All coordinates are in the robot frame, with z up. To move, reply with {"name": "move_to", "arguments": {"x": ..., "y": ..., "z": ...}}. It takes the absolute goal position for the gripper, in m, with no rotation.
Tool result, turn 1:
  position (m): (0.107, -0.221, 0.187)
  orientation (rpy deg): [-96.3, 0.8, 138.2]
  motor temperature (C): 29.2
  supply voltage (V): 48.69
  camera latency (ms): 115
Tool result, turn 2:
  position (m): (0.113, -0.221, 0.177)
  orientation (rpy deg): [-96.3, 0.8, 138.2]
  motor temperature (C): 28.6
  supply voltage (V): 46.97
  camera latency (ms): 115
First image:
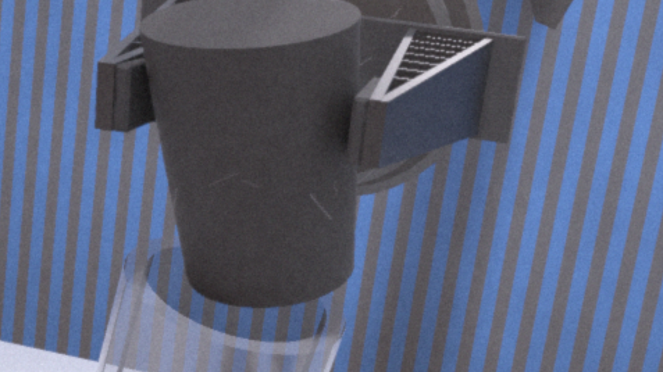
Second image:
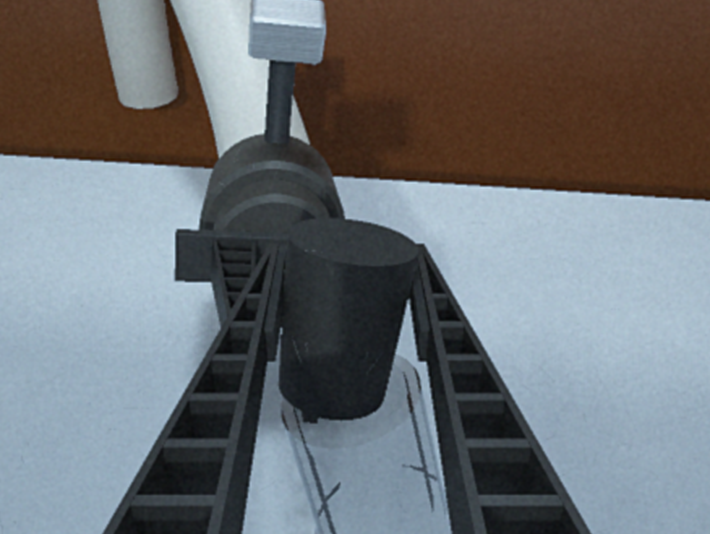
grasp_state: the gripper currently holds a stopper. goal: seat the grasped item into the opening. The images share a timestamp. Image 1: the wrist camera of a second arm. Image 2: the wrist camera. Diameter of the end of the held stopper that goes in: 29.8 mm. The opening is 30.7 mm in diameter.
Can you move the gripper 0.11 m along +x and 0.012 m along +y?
{"name": "move_to", "arguments": {"x": 0.223, "y": -0.209, "z": 0.177}}
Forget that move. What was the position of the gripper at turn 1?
(0.107, -0.221, 0.187)
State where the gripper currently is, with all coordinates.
(0.113, -0.221, 0.177)
